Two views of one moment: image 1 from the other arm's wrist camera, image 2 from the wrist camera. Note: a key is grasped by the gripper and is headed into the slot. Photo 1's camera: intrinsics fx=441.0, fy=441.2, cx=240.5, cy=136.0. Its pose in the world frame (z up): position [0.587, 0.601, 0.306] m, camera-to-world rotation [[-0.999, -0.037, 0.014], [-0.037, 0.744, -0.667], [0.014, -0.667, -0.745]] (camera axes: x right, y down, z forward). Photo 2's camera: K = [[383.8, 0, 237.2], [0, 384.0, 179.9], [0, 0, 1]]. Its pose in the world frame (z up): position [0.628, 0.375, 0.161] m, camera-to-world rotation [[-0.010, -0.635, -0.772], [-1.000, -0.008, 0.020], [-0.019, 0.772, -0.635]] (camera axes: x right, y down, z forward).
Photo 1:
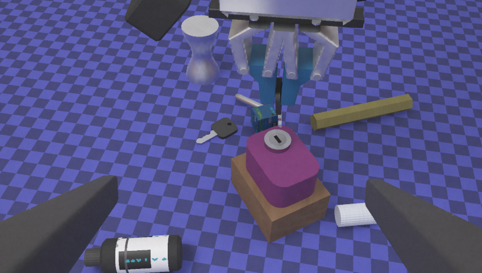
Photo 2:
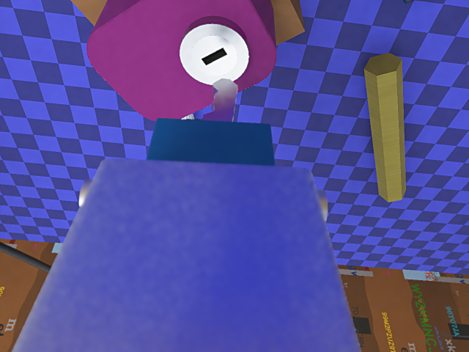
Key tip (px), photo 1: (280, 125)
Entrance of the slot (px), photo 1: (277, 139)
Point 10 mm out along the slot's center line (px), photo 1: (278, 130)
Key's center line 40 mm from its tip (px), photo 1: (278, 86)
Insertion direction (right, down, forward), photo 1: [-0.01, 0.67, 0.74]
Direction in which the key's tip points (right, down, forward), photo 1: [0.10, 0.62, 0.78]
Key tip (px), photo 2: (225, 82)
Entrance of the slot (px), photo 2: (214, 56)
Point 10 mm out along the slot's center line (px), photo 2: (212, 77)
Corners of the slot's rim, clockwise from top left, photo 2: (200, 58), (223, 47), (227, 54), (205, 65)
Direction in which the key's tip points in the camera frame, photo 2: [0.08, -0.69, 0.72]
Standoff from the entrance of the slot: 10.6 mm
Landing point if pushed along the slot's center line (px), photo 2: (227, 60)
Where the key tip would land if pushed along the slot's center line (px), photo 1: (279, 135)

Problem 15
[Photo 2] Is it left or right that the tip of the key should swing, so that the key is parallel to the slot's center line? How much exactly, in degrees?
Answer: Left, 4.4 degrees

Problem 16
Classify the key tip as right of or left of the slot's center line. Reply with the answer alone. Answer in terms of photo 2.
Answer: Right

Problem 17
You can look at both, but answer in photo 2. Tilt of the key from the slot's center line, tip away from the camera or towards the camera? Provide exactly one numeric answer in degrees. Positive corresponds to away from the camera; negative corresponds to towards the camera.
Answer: +6.0

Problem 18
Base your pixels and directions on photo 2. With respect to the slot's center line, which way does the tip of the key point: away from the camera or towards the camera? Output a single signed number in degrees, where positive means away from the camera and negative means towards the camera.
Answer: +6.0

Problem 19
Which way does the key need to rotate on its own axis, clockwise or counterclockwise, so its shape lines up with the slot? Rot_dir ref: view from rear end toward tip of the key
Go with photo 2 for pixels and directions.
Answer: Counterclockwise

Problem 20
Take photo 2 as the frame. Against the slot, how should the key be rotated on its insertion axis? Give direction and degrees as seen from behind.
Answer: Anticlockwise 34.1°

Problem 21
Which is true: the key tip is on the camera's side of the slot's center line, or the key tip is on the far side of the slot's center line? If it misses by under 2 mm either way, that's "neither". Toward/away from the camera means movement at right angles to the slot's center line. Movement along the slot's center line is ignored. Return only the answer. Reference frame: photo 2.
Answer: neither

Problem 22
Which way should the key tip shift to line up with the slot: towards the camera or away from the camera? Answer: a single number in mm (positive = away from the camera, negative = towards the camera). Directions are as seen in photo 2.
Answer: -0.7

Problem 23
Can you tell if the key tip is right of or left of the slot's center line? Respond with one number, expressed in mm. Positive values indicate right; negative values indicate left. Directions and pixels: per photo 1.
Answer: +0.8

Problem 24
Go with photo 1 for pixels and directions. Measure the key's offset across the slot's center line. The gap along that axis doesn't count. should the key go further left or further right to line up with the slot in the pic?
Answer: further left
